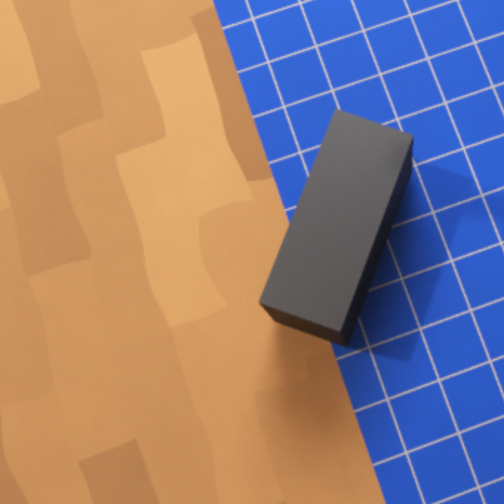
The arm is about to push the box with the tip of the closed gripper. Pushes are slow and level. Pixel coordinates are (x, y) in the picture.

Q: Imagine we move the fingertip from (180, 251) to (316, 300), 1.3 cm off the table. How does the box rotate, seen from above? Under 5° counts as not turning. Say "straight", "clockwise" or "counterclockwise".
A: counterclockwise
